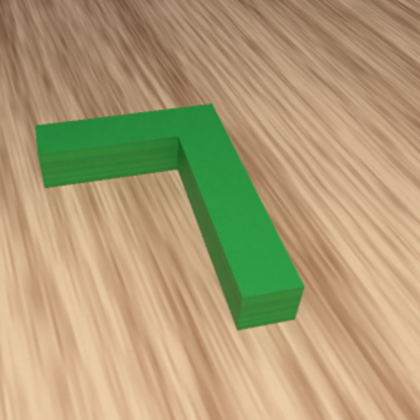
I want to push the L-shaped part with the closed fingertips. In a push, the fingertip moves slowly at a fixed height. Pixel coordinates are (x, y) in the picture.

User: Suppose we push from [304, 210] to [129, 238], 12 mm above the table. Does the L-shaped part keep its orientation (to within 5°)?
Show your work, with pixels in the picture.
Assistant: In the picture, it goes mostly left.
The center of mass is at [179, 180]. Projected to the push's height, it's at [179, 174].
The push's line passes below the center of mass.
Pushing left, below the center of mass, turns it clockwise.
Answer: No
